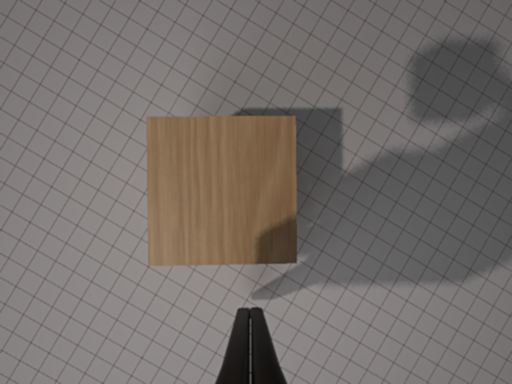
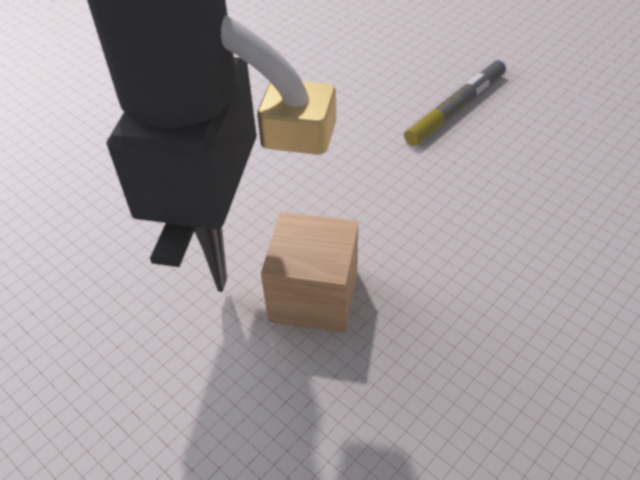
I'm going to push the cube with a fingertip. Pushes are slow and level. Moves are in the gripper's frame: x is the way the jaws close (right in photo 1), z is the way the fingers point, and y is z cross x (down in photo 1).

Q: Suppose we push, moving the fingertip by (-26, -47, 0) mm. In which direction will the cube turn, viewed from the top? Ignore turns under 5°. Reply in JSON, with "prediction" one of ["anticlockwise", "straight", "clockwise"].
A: {"prediction": "clockwise"}

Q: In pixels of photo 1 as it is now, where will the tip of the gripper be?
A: (200, 225)

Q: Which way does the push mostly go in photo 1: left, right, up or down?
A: up
